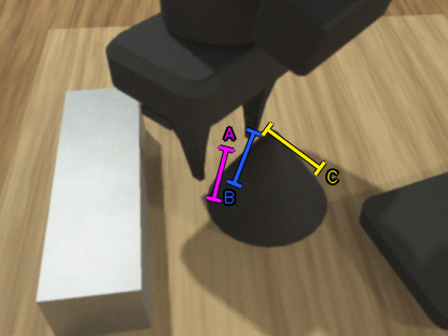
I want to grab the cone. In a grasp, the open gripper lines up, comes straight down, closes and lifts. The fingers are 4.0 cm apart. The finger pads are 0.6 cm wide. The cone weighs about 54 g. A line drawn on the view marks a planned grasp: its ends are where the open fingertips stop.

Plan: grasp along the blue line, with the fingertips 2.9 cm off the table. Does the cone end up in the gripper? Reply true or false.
false
